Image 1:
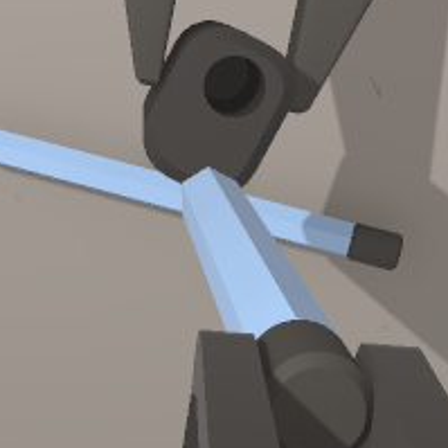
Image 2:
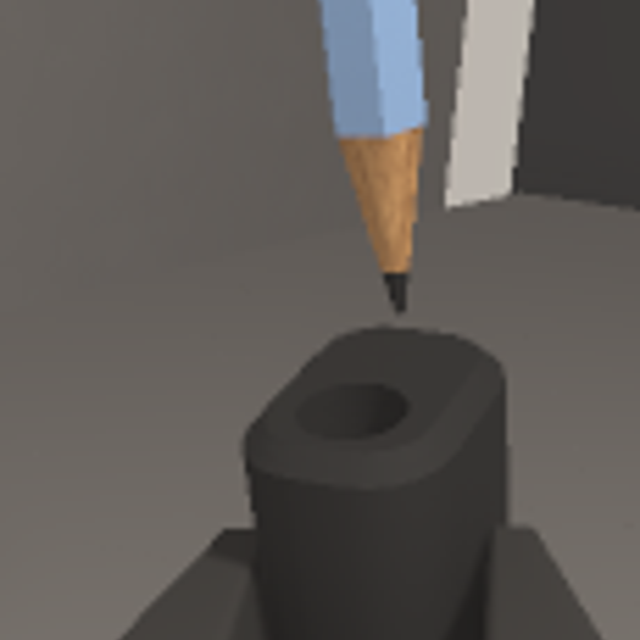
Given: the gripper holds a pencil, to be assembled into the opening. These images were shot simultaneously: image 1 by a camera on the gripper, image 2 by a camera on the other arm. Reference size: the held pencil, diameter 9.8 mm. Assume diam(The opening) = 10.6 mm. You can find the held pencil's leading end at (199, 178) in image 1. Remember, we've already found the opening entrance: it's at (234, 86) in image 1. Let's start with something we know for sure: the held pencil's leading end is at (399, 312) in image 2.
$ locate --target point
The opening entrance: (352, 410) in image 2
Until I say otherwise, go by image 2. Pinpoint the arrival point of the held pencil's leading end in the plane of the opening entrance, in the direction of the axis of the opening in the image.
(401, 329)

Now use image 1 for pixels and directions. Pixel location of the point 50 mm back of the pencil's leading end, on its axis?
(227, 233)

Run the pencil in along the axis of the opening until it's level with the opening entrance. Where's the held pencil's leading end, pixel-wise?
(198, 176)

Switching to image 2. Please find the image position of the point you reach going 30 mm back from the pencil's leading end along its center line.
(368, 25)

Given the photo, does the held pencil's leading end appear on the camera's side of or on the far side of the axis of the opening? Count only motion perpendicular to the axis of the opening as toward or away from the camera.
Far side

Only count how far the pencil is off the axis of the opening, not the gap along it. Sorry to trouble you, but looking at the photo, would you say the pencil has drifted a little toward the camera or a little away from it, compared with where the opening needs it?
away

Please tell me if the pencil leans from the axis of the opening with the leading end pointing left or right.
Right

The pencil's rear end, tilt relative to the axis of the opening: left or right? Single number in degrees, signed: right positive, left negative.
-2.1

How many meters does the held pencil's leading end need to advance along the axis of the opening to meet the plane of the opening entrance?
0.0019 m

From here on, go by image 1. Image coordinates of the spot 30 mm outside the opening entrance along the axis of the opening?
(247, 99)

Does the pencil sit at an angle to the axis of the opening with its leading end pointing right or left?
Left
